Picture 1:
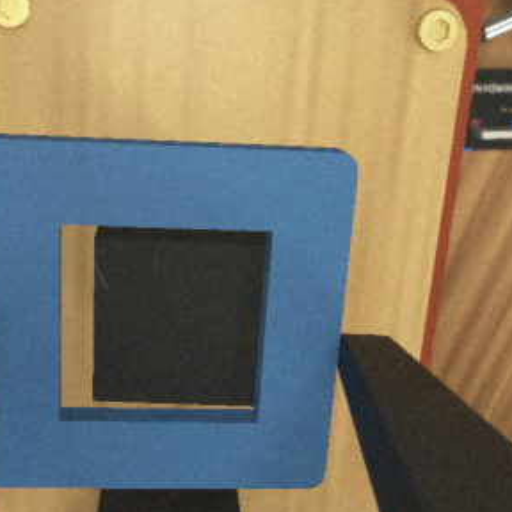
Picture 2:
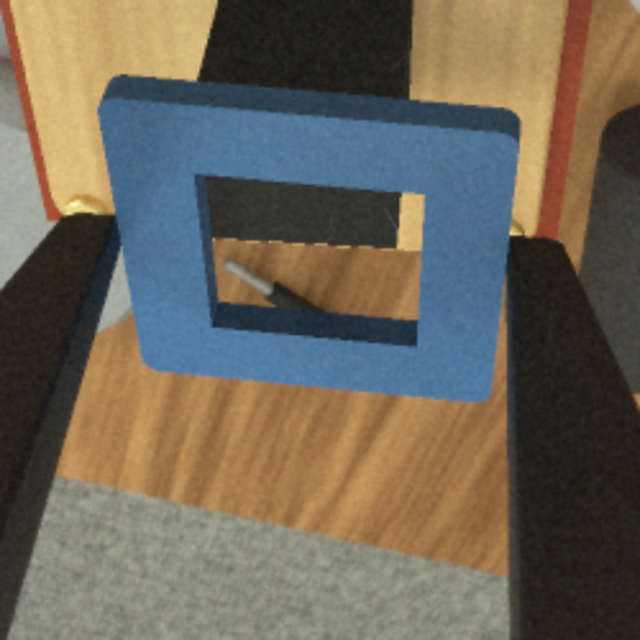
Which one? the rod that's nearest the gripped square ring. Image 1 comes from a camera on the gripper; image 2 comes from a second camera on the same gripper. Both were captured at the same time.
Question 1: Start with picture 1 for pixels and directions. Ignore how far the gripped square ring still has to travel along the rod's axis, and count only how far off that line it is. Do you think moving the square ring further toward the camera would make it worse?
Yes
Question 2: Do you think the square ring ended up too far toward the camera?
Yes
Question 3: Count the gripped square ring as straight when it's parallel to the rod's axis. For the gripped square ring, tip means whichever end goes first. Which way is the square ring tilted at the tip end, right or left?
Left
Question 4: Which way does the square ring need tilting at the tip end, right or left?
Right
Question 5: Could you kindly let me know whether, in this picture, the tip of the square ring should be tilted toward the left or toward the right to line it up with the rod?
The tip should be tilted toward the right.
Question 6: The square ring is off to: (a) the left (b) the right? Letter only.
a
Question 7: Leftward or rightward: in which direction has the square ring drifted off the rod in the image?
Leftward
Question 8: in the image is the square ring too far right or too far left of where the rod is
too far left
